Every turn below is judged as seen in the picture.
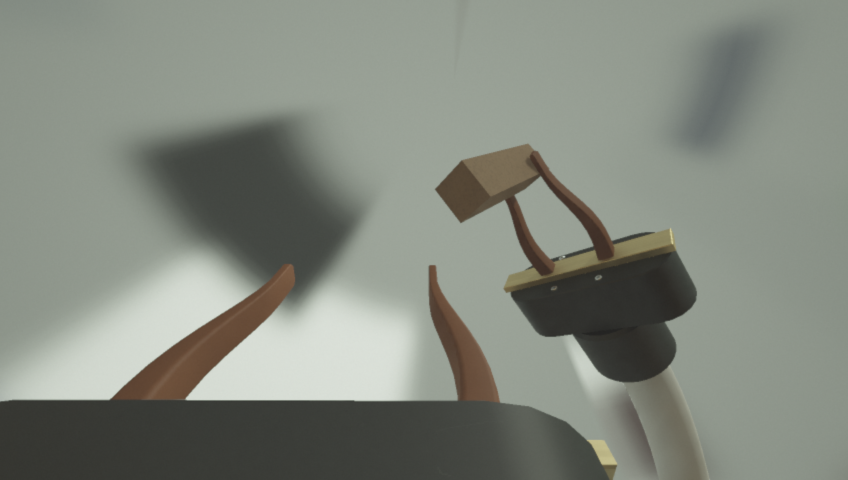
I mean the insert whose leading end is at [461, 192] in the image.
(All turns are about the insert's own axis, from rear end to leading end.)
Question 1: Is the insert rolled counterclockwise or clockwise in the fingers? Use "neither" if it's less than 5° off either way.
counterclockwise
